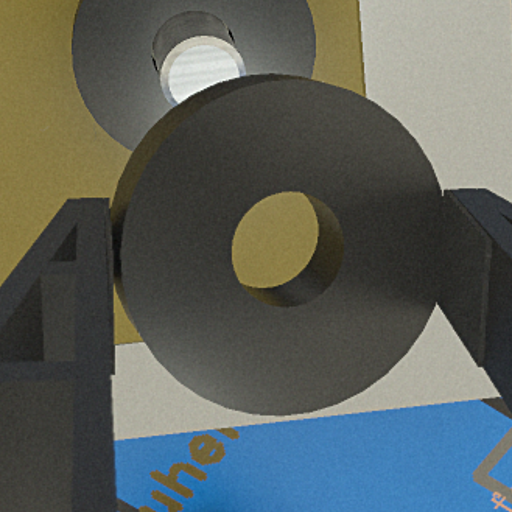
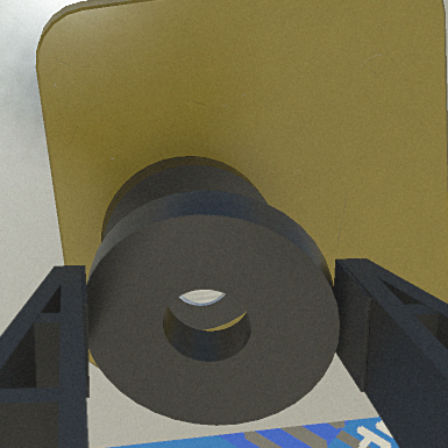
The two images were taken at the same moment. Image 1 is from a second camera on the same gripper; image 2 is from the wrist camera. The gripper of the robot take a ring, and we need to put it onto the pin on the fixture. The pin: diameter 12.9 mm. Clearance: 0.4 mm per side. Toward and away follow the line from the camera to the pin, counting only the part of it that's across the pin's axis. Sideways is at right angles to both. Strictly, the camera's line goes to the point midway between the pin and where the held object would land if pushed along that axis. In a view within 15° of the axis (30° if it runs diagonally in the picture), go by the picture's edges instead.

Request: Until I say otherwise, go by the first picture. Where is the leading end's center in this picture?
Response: (265, 233)
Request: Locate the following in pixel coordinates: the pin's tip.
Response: (203, 79)
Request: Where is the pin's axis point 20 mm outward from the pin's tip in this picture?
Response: (219, 120)
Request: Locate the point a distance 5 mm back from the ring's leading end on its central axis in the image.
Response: (278, 243)
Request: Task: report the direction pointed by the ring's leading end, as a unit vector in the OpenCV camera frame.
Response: [-0.15, -0.08, 0.99]
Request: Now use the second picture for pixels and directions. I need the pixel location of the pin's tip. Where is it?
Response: (202, 279)
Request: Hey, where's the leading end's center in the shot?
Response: (207, 296)
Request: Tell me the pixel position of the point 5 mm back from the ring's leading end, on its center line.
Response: (207, 314)
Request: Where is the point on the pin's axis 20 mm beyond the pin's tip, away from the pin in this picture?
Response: (219, 321)
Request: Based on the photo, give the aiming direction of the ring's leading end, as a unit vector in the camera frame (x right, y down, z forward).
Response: [0.18, -0.42, 0.89]
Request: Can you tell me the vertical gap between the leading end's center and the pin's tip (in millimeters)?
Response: 32.8 mm
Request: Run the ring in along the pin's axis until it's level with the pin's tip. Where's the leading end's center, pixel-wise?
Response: (181, 230)
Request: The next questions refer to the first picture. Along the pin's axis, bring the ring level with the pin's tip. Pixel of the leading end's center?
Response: (232, 146)
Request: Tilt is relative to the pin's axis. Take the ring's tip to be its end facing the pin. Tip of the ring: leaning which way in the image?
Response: Left
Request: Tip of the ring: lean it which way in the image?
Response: Right
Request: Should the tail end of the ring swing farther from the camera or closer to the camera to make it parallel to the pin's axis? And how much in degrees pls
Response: Farther, 6.2 degrees
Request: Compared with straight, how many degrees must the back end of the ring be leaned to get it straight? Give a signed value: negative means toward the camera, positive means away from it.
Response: +6.2°
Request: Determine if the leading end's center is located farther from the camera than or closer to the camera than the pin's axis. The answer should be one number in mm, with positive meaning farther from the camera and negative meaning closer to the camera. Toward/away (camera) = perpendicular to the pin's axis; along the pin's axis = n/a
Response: 11.6
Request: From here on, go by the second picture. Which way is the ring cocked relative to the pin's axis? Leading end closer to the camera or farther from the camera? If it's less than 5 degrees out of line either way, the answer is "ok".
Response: Closer
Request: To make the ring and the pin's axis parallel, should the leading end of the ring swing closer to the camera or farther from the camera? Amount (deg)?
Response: Farther, 6.0 degrees
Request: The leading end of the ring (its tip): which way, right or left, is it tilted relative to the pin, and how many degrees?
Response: Right, 12.8°
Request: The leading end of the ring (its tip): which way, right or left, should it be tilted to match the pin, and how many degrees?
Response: Left, 12.8°
